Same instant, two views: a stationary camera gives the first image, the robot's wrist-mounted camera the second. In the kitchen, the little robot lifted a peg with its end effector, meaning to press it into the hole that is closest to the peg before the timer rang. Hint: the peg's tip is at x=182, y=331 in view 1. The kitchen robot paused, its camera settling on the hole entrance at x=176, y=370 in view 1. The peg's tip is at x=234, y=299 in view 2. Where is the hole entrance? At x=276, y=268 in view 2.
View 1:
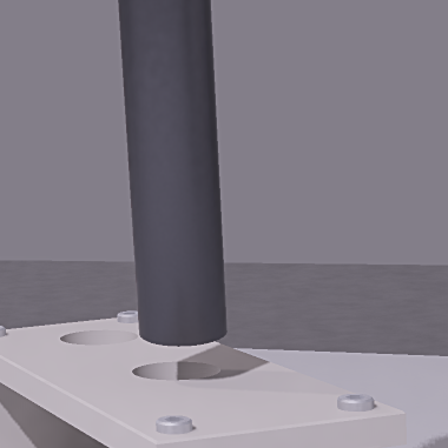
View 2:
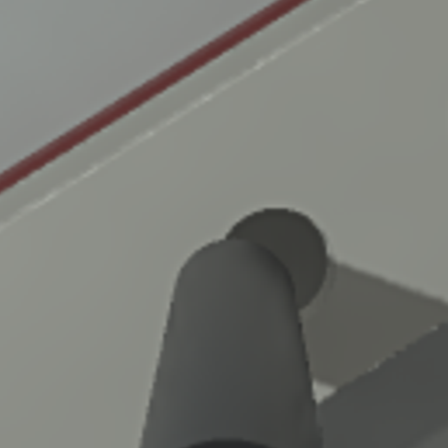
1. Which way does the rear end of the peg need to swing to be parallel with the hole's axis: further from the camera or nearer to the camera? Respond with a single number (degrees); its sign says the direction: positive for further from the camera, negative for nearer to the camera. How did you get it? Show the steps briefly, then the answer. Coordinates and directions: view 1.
If it were straight, the peg would be seen about 79° from end-on
It's seen about 71° from end-on
Its rear end leans 79 - 71 = 8° nearer to the camera, so its tip points further from the camera
Answer: 8

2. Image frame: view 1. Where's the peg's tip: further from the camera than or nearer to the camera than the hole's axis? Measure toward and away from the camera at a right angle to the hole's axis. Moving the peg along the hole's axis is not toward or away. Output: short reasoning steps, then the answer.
View 1: tip at x=182, y=331, hole at x=176, y=370
View 2: tip at x=234, y=299, hole at x=276, y=268
Let g be the gap along the axis, d the offset away from view 1's camera, and s the offset to the right in view 1
s ≈ 1.5 mm
In view 1 it looks 6.8 mm out along the axis: 0.98 g + 0.21 d = 6.8
In view 2 it looks 6.5 mm across the axis (down is positive): -0.79 d + 0.61 s = 6.5
Solving: g = 8.5 mm, d = -7.1 mm
Answer: nearer
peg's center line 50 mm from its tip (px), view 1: x=167, y=55
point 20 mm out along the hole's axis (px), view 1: x=171, y=262
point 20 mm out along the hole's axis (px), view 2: x=304, y=296
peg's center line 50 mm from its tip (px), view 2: x=232, y=402
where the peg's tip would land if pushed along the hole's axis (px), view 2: x=225, y=287
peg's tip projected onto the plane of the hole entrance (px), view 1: x=185, y=378

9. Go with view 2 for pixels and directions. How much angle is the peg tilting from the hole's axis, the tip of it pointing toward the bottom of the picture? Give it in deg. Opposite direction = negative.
0

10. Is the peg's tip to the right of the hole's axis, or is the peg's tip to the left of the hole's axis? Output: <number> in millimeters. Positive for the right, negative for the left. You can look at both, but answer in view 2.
-6.7

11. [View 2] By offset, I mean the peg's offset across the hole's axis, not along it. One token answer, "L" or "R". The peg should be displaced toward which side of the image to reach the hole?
R
